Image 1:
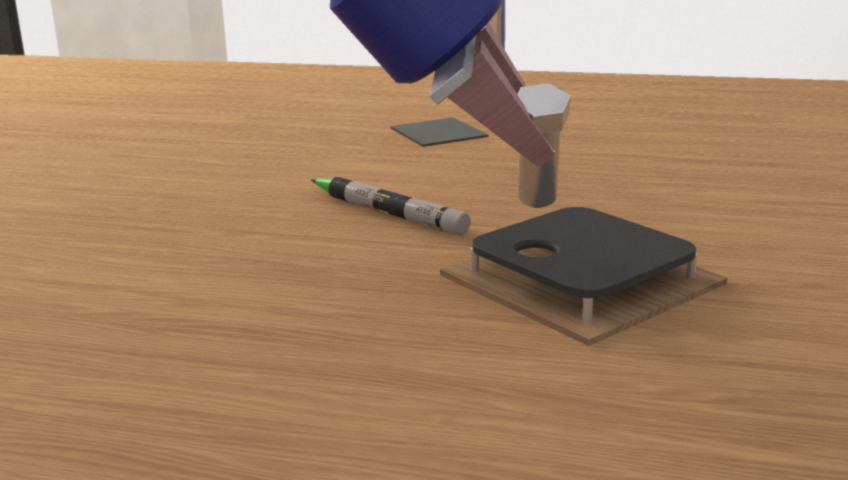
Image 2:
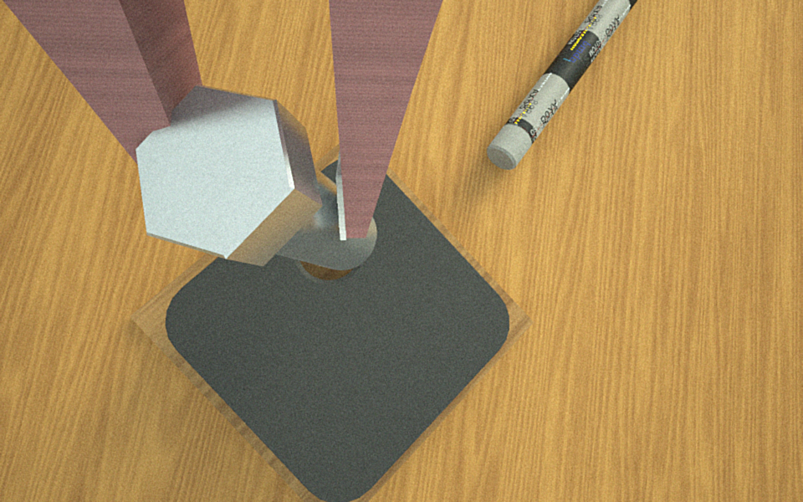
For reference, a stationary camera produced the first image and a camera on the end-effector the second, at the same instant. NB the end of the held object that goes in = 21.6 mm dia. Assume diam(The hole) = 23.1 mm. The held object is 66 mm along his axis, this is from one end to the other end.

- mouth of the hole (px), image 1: (536, 248)
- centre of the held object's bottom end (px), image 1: (537, 197)
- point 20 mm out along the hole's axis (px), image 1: (537, 214)
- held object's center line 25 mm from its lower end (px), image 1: (538, 162)
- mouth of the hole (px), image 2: (329, 248)
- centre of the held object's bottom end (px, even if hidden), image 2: (344, 236)
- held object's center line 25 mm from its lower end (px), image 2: (312, 219)
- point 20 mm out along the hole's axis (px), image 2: (328, 240)
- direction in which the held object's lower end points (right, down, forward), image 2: [0.21, 0.14, 0.97]
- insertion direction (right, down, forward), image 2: [-0.16, 0.14, 0.98]
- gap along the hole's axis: 28.4 mm
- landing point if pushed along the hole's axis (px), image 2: (342, 249)
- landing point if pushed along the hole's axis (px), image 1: (536, 244)

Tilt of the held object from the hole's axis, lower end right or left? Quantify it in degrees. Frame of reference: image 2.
right, 21.2°

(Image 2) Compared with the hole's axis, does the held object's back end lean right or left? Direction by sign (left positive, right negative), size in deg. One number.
21.2

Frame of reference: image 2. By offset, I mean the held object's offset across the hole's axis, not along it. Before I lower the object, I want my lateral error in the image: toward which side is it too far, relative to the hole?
The right.

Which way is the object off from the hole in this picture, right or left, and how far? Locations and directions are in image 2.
Right, 4.9 mm
